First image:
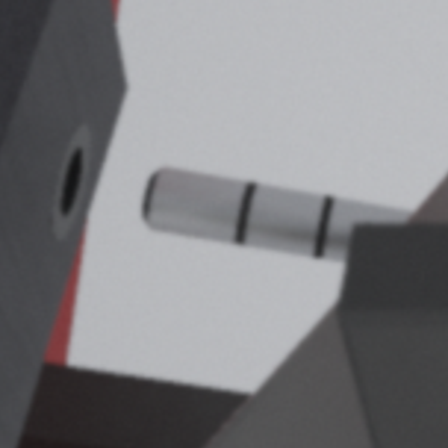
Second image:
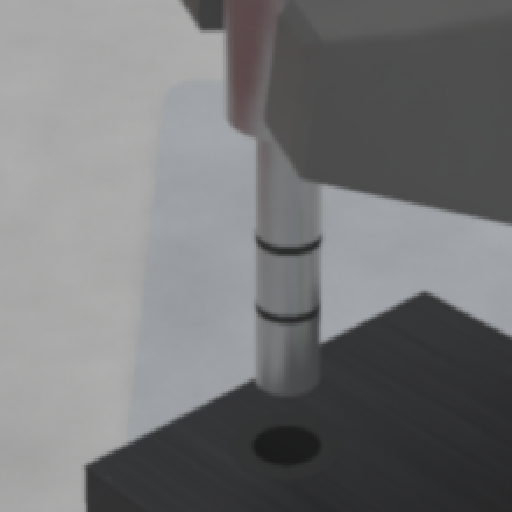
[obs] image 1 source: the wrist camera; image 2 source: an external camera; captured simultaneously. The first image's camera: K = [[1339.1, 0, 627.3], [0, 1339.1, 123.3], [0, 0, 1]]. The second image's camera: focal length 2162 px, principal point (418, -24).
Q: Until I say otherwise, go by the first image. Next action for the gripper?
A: It's lined up and straight, so push it straight in.
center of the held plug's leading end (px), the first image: (147, 196)
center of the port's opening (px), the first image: (71, 181)
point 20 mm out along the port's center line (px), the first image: (283, 218)
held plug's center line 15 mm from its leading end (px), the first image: (304, 223)
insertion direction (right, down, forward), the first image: [-0.97, -0.19, -0.16]
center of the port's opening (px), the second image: (286, 445)
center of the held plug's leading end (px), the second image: (287, 385)
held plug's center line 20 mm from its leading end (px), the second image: (289, 207)
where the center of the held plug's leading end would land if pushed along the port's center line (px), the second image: (286, 445)
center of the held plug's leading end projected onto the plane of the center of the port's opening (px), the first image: (71, 183)
